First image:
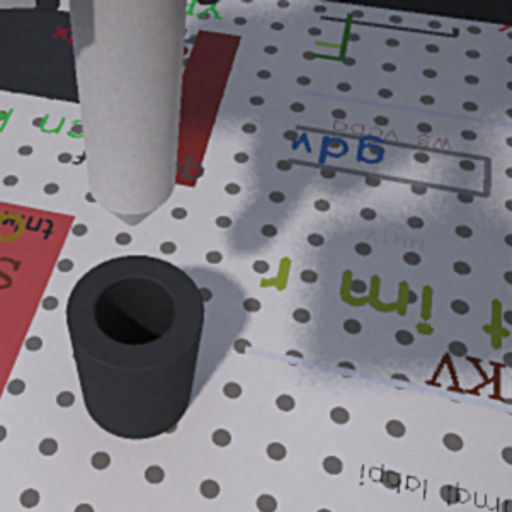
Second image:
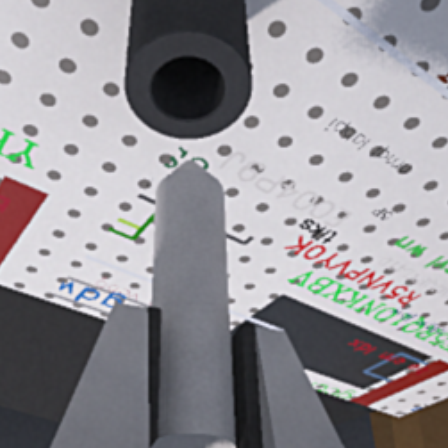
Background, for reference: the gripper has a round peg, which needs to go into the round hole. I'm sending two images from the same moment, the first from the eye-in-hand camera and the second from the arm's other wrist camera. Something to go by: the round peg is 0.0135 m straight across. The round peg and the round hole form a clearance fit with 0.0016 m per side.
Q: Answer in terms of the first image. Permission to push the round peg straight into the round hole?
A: Yes. It's lined up and straight, so guide it straight in.
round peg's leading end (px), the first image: (132, 218)
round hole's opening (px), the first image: (134, 309)
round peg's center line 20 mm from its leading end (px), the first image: (130, 114)
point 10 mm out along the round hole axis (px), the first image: (134, 279)
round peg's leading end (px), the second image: (189, 165)
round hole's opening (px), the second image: (188, 90)
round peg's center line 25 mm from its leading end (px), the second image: (190, 263)
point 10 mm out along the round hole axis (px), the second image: (188, 120)
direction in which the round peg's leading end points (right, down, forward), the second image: [0.00, -0.85, 0.53]
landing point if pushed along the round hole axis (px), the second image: (189, 86)
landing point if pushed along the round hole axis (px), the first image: (134, 304)
